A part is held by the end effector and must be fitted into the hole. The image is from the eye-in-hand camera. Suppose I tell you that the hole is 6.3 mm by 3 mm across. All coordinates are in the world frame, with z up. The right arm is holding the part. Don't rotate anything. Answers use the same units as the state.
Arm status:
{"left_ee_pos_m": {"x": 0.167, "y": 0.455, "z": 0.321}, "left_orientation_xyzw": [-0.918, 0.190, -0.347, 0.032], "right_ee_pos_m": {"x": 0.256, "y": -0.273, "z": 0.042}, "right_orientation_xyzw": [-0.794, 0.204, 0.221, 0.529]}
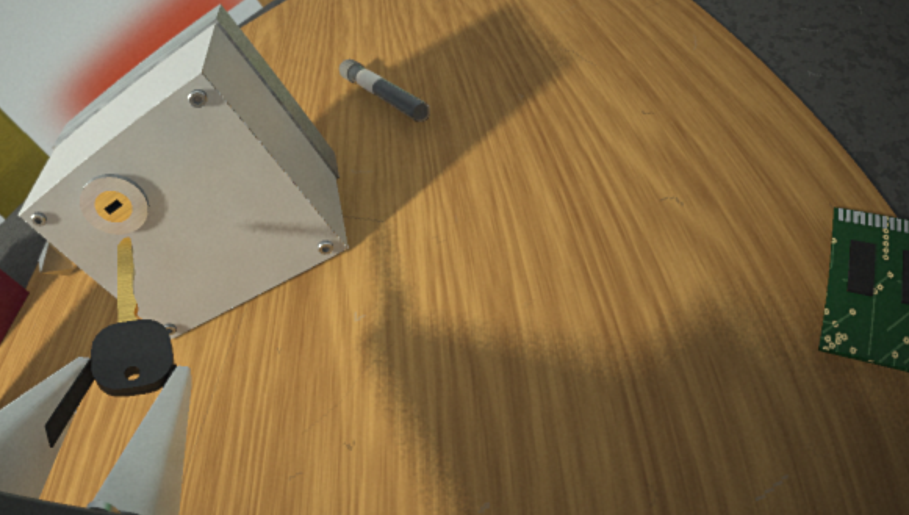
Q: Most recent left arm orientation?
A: [-0.918, 0.190, -0.347, 0.032]
